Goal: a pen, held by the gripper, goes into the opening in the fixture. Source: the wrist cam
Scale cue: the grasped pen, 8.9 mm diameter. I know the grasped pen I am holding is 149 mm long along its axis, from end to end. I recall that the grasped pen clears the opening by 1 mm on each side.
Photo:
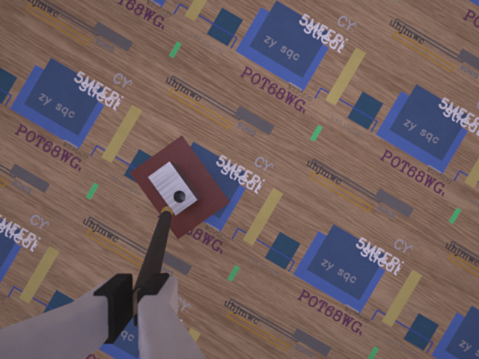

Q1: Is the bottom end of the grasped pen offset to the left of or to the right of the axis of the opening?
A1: Left
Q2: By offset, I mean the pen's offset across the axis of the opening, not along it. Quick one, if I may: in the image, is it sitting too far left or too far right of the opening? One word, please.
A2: left
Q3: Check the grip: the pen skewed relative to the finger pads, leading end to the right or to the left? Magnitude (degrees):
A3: Left, 9°
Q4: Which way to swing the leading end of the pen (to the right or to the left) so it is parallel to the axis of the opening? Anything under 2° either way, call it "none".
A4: Right
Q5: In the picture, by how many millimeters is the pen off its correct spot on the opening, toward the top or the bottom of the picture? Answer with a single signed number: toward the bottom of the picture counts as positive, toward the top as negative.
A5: +9.8 mm
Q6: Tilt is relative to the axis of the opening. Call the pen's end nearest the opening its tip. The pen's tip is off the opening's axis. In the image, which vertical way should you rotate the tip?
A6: Down
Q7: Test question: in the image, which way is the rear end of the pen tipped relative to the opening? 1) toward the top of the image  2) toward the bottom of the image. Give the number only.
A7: 2
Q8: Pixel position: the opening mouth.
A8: (179, 196)
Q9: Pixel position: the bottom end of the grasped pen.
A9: (167, 211)
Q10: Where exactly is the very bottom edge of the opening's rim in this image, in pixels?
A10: (179, 202)
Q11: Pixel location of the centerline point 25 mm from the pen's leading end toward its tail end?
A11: (165, 220)
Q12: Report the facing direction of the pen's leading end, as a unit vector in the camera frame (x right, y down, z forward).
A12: [-0.16, -0.15, 0.98]
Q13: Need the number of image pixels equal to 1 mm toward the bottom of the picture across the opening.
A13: 1.1
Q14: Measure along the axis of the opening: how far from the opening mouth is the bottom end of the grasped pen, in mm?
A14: Can't tell exactly from nearly end-on: roughly 16 to 45 mm. A look from the side would help.
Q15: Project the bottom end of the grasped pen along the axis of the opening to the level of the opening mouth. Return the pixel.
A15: (176, 207)
